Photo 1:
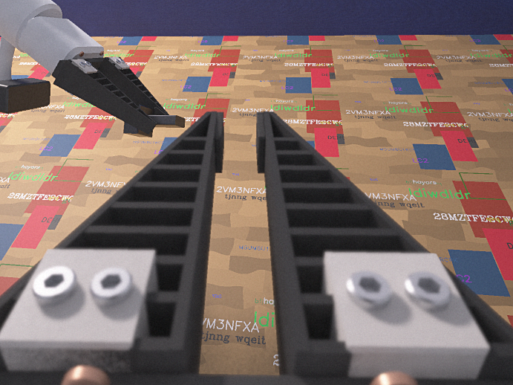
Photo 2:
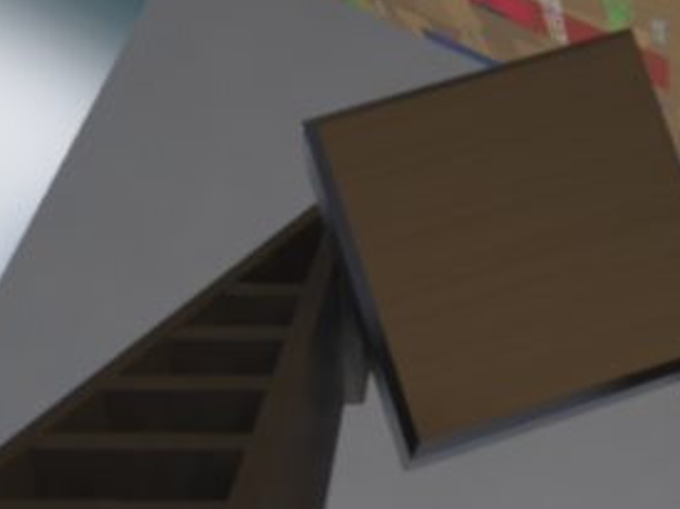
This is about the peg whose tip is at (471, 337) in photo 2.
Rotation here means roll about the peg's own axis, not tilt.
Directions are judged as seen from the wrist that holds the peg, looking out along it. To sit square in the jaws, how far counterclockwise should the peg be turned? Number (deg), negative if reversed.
-19

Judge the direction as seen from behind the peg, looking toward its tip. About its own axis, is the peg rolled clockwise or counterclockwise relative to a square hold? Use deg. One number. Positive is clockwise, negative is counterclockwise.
-19

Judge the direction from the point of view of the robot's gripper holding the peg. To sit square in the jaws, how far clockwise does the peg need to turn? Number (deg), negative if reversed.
+19

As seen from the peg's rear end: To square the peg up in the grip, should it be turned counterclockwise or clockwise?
Clockwise
